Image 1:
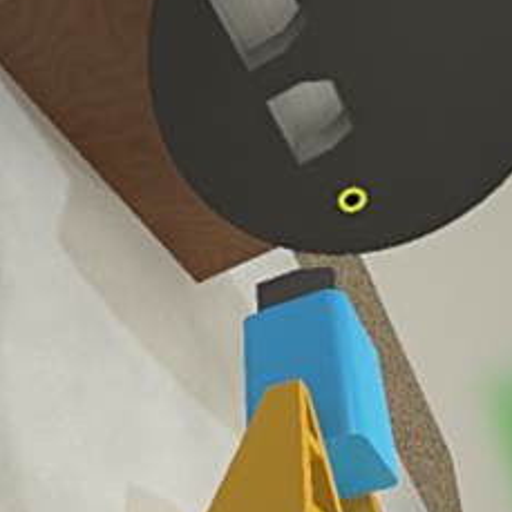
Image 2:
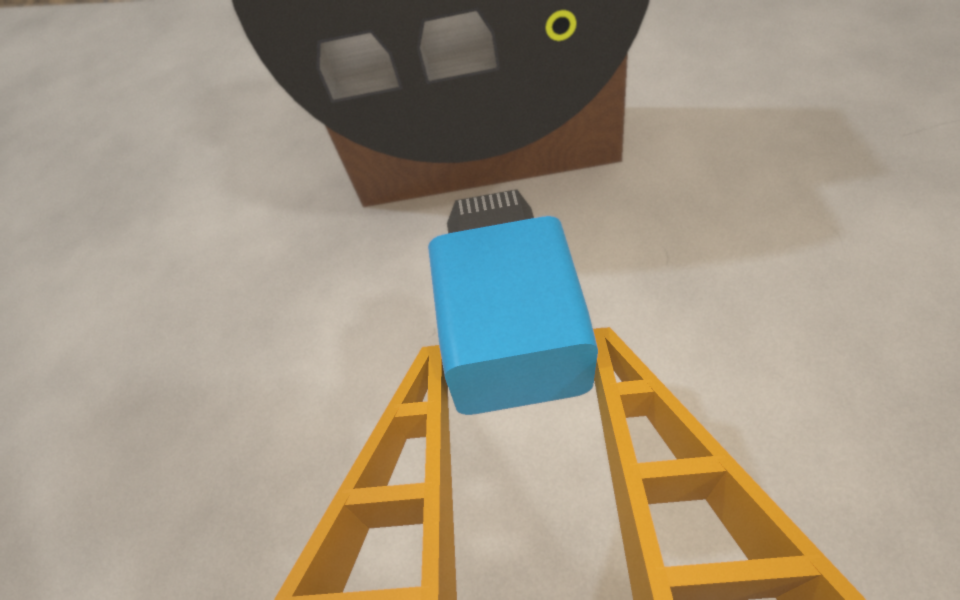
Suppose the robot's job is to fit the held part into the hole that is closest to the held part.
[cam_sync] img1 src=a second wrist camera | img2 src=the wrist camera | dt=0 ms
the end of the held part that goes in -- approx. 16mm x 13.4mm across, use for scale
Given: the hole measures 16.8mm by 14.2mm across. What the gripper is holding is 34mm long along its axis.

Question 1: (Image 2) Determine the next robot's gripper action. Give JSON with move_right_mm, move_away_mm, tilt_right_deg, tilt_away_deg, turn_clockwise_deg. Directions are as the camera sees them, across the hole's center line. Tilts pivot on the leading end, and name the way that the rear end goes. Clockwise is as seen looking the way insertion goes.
{"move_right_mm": -3.1, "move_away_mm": -6.4, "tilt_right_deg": -4, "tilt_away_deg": -1, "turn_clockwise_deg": -3}

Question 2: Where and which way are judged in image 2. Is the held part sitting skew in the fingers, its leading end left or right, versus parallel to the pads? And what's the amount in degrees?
Left, 4.7 degrees
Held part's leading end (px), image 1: [308, 297]
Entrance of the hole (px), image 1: [312, 119]
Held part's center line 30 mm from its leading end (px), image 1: [325, 446]
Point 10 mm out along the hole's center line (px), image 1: [316, 144]
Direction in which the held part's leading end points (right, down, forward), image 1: [-0.06, -0.85, 0.52]
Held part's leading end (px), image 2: [489, 219]
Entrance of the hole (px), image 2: [456, 46]
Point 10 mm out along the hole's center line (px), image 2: [458, 70]
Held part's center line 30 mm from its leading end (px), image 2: [517, 356]
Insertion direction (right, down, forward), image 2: [-0.07, -0.80, 0.59]
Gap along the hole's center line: 50.6 mm
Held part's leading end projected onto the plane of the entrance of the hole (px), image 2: [472, 70]
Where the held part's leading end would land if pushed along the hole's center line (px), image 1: [291, 142]

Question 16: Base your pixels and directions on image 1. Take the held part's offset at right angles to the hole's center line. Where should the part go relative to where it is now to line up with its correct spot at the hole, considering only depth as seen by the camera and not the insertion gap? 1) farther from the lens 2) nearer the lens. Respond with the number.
2

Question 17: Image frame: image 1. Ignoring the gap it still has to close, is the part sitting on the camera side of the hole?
No
